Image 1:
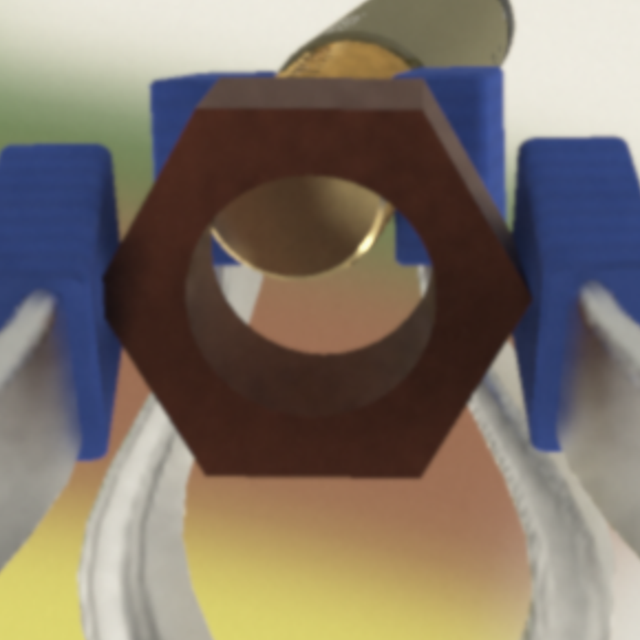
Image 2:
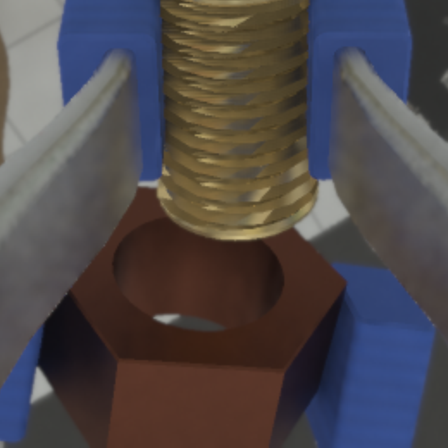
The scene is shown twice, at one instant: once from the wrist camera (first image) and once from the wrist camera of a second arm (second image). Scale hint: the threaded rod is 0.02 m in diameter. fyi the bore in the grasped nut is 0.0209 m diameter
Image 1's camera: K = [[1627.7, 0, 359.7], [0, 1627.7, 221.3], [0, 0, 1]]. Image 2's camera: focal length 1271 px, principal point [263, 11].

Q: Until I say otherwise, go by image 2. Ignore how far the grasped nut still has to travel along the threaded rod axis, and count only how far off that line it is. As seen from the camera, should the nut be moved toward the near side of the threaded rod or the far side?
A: far

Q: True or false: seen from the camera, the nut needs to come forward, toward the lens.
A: False

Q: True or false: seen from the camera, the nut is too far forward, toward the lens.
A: True

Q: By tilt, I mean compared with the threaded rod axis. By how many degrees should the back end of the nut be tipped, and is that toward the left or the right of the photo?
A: 9°, toward the right.

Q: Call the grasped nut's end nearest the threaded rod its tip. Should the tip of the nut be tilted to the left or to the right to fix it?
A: The tip should be tilted to the left.

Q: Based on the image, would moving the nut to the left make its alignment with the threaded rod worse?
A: Yes

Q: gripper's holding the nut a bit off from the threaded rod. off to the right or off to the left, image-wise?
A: to the left

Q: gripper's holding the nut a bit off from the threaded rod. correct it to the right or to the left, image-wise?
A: to the right

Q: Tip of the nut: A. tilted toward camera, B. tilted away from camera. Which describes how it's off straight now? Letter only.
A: A
